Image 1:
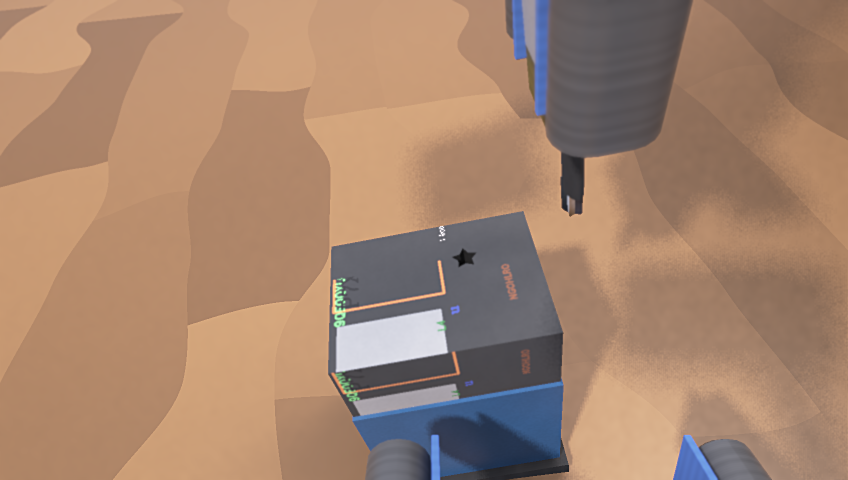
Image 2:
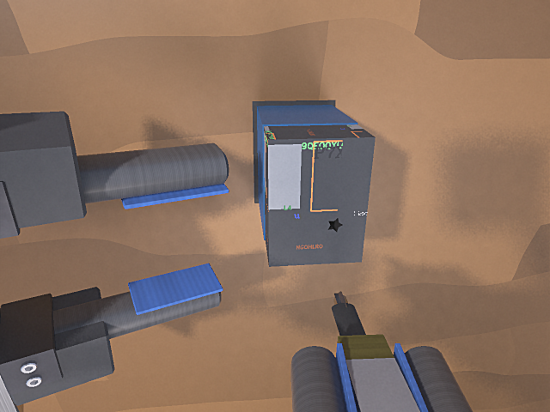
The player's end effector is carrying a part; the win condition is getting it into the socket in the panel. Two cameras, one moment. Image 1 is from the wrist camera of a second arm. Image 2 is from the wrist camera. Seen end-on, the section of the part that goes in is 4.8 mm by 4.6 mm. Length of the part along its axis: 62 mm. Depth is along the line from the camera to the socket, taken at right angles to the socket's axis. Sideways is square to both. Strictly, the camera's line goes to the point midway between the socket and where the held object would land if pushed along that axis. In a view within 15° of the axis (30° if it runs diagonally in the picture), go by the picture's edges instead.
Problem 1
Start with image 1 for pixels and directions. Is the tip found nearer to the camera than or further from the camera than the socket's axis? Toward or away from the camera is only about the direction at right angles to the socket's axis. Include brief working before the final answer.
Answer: Image 1: tip at (573, 210), socket at (464, 257)
Image 2: tip at (338, 295), socket at (334, 225)
Let g be the gap along the axis, d the offset away from image 1's camera, and s the offset to the right in image 1
s ≈ 25.2 mm
In image 1 it looks 6.6 mm out along the axis: 0.65 g + 0.75 d - 0.11 s = 6.6
In image 2 it looks -11.1 mm across the axis (right is positive): 0.78 d - 0.62 s = -11.1
Solving: g = 7.7 mm, d = 5.8 mm
Answer: Further

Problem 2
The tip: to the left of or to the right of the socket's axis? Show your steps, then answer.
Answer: Tip at (573, 210), socket at (464, 257)
Gap along the axis ≈ 8.0 mm
Pushed straight in, it lands at (571, 234)
Its miss has a component of 108.3 px to the right
Scale that way ≈ 4.29 px/mm
Offset = 108.3 / 4.29 = 25.2 mm
Answer: Right

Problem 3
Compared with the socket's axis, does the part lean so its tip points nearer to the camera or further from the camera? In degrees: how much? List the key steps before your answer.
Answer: If it were straight, the part would be seen about 45° from end-on
It's seen about 42° from end-on
Its back end leans 45 - 42 = 3° nearer to the camera, so its tip points further from the camera
Answer: 3° further

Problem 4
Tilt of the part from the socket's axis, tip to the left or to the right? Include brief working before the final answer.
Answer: Tip at (573, 210)
10 mm back along its center line: (572, 179)
If it were straight, that would be at (575, 177)
The difference has a component of 2.6 px to the left
At about 4.87 px/mm, that's 2.6 / 4.87 = 0.5 mm
Its back end leans asin(0.5 / 10) = 3° that way, so its tip points to the right
Answer: Right
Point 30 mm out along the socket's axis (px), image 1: (448, 159)
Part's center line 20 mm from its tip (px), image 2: (351, 330)
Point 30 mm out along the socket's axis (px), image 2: (358, 270)
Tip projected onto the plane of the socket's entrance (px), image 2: (333, 283)
